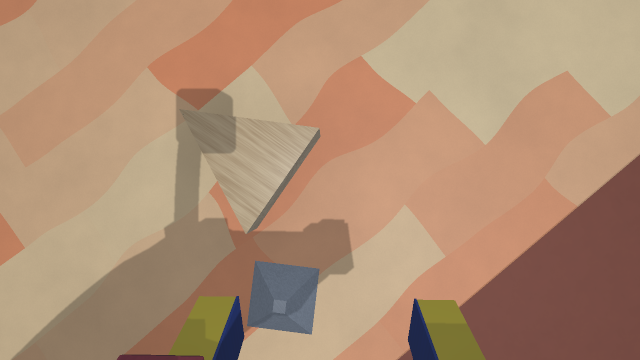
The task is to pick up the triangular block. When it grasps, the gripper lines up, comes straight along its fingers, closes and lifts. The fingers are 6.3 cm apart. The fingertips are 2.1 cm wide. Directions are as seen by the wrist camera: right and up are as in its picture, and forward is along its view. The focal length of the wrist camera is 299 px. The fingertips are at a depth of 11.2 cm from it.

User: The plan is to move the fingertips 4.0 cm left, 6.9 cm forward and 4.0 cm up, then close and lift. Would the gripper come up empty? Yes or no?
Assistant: Yes

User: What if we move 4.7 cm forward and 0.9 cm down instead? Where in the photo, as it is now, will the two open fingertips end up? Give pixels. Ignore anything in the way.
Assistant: (265, 293) and (383, 294)

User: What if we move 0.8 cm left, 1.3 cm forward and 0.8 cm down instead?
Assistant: (231, 322) and (382, 325)

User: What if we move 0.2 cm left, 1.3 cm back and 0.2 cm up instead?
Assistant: (226, 329) and (417, 332)

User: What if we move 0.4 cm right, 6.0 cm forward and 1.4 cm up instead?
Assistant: (276, 245) and (386, 247)

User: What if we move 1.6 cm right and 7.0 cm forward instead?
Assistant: (298, 264) and (402, 265)

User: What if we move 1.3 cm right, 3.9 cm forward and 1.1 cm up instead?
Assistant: (286, 260) and (412, 261)
